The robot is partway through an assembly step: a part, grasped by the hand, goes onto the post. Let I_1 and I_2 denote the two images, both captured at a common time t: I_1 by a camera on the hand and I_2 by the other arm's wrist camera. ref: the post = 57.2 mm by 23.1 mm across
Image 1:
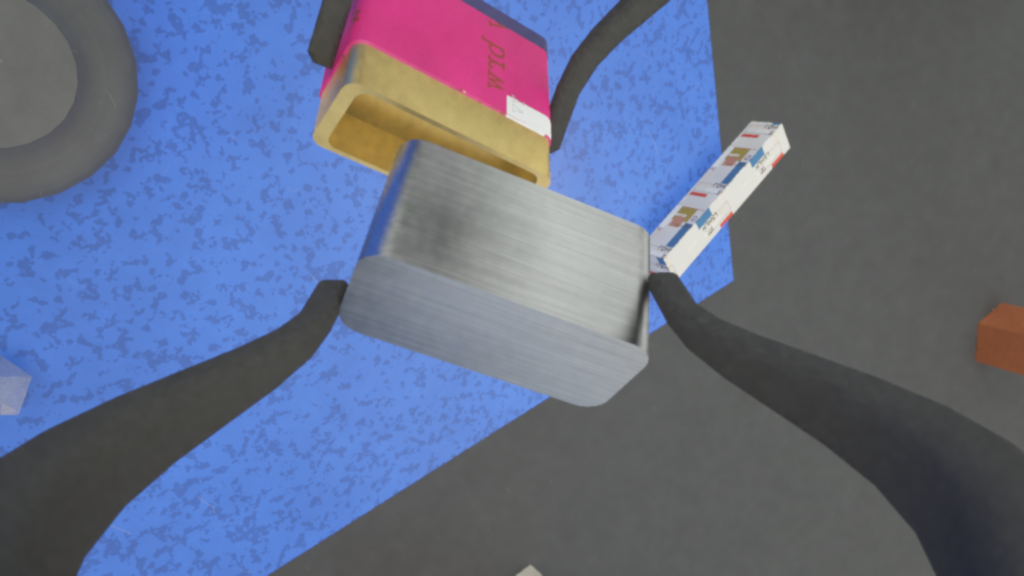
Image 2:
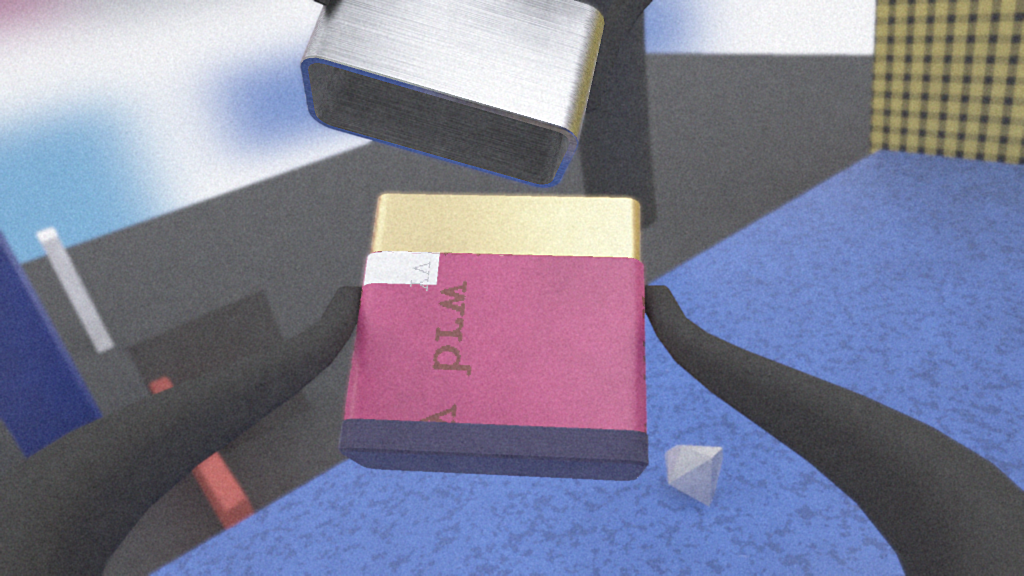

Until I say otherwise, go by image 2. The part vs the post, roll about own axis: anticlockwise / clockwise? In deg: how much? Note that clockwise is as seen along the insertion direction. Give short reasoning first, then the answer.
Across its leading end, its midline runs from (303, 89) to (568, 165)
Matched to the post, that would run from (309, 108) to (572, 149)
So it's rolled about 13° anticlockwise
So: 13 degrees anticlockwise

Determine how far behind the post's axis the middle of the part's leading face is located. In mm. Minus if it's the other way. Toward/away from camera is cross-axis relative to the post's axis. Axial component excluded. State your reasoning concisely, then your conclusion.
Image 2: leading end at (437, 128), post at (509, 221)
Image 1: leading end at (513, 222), post at (436, 161)
Let g be the gap along the axis, d the offset away from image 2's camera, and s the offset to the right in image 2
s ≈ -18.0 mm
In image 2 it looks 19.9 mm out along the axis: 0.89 g - 0.46 d - 0.03 s = 19.9
In image 1 it looks 12.4 mm out along the axis: 0.73 g + 0.65 d - 0.21 s = 12.4
Solving: g = 18.1 mm, d = -7.1 mm
So: -7.1

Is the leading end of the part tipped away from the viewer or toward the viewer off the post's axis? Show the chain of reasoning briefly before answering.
Leading end at (437, 128)
30 mm back along its center line: (469, 25)
If it were straight, that would be at (449, 24)
The difference has a component of 2.4 px toward the viewer
At about 2.94 px/mm, that's 2.4 / 2.94 = 0.8 mm
Its rear end leans asin(0.8 / 30) = 2° that way, so its leading end points away from the viewer
So: away

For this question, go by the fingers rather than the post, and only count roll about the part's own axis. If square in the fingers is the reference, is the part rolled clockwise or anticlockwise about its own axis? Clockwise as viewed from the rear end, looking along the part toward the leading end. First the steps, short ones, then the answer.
Across its leading end, its midline runs from (303, 89) to (568, 165)
Square in the fingers, that would run from (308, 60) to (548, 186)
So it's rolled about 22° clockwise
So: clockwise

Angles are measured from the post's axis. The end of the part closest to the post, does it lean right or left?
It leans left.

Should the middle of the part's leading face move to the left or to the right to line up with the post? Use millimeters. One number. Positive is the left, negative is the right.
-18.0

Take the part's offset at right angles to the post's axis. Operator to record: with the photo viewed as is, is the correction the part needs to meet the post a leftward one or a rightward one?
Rightward
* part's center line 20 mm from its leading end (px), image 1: (501, 287)
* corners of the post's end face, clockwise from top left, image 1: (348, 78), (556, 180), (505, 226), (308, 141)
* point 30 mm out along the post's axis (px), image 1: (428, 259)
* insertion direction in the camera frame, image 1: [0.00, -0.83, 0.55]
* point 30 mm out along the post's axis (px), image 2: (516, 111)
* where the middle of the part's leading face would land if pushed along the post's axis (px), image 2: (430, 198)
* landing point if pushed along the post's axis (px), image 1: (513, 165)

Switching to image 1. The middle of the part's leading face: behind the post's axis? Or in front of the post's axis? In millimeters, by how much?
0.3 mm behind
